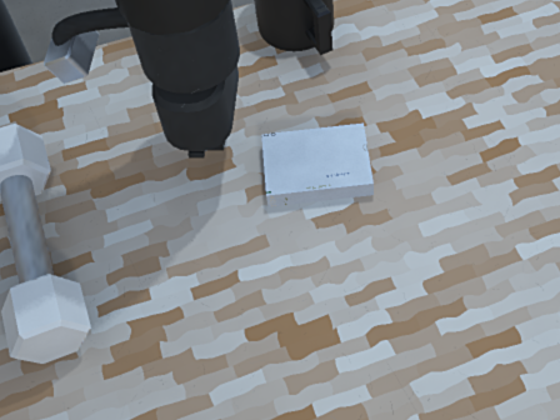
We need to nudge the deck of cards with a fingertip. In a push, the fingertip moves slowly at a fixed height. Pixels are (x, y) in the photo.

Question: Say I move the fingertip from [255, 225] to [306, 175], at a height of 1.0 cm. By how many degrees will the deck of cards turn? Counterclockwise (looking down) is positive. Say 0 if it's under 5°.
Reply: -8
